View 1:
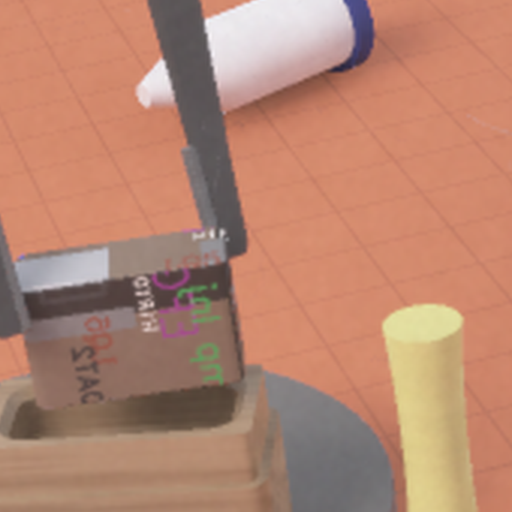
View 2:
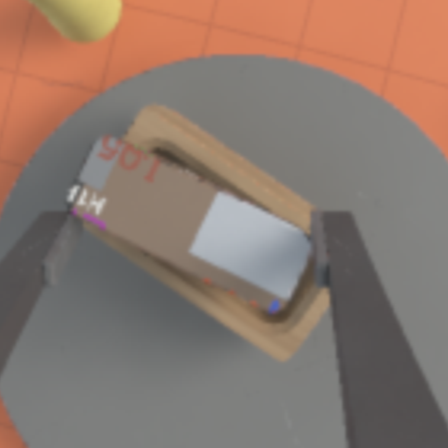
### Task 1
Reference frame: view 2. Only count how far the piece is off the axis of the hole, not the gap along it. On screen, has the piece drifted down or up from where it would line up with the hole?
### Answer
Up

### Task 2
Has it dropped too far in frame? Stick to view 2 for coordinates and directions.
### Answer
No

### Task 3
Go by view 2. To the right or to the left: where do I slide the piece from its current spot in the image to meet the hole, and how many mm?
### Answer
To the right, 3.2 mm

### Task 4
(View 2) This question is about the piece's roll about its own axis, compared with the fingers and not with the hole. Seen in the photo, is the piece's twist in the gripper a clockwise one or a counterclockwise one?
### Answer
It's a clockwise twist.

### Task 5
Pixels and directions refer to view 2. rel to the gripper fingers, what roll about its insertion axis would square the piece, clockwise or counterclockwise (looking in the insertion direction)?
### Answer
counterclockwise

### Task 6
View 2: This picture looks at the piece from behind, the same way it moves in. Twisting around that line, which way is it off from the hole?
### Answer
Counterclockwise.

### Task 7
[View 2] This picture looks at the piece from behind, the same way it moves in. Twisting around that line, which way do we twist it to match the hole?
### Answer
Clockwise.

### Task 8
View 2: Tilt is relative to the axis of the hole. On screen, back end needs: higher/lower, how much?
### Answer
Lower, 1.9°

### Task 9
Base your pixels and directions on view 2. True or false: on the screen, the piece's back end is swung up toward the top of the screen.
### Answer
True

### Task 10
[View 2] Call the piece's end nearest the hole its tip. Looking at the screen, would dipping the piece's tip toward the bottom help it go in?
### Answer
No

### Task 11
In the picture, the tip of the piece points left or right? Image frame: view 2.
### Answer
left

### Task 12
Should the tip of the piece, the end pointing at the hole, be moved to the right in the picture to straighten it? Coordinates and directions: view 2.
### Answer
Yes
